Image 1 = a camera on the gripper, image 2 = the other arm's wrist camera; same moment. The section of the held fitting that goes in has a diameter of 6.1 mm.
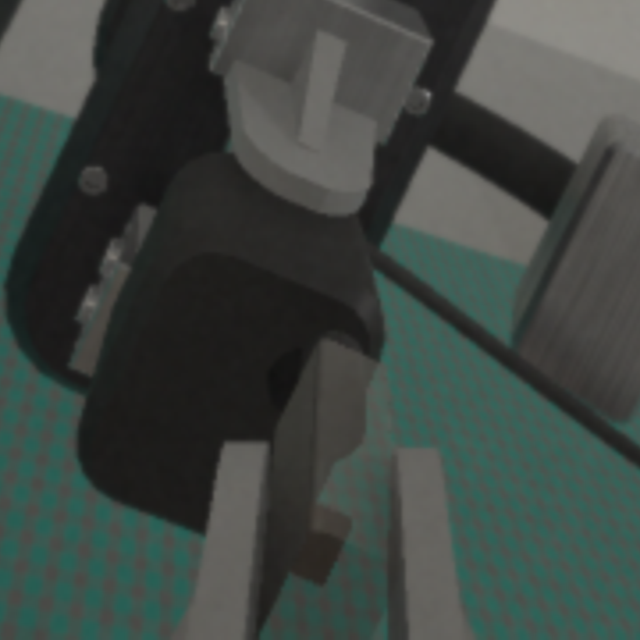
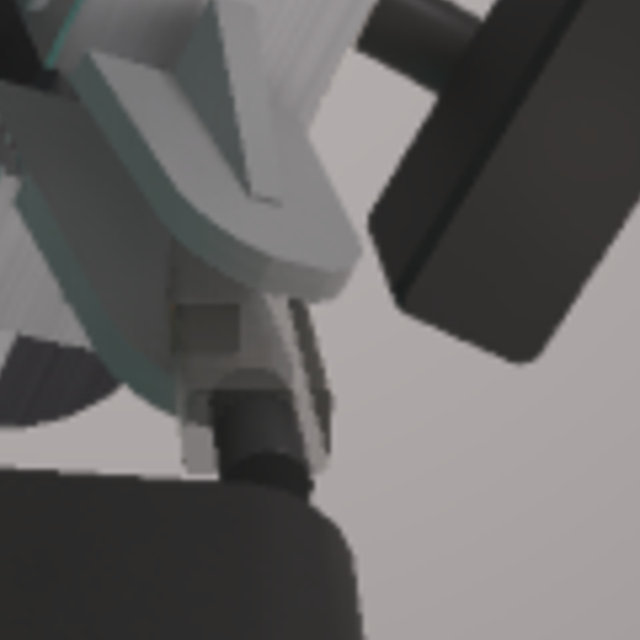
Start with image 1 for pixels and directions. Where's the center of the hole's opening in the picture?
(300,383)
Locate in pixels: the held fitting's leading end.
(332,360)
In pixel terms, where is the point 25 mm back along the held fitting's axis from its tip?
(326,597)
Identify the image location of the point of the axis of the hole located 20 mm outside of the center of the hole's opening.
(311,542)
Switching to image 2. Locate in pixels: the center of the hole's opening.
(175,551)
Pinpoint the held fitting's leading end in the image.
(267,490)
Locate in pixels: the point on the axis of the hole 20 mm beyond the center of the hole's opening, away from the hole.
(180,341)
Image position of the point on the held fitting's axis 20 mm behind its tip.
(235,313)
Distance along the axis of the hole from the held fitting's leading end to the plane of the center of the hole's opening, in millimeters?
5.1 mm
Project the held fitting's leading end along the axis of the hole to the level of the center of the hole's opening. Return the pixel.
(271,553)
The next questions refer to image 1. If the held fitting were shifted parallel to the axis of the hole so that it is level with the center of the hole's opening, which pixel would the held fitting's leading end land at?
(328,330)
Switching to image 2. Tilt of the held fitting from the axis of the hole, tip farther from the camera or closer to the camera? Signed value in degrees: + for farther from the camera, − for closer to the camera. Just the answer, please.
-4
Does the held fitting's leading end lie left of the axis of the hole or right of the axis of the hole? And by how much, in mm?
right, 5.9 mm
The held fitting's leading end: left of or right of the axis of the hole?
right
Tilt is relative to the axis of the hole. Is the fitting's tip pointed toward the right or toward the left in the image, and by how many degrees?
Toward the right, 5°
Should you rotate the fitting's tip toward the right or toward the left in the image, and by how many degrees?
Toward the left, 5°
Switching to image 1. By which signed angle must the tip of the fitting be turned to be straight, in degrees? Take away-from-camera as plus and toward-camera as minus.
+2°
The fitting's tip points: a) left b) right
b
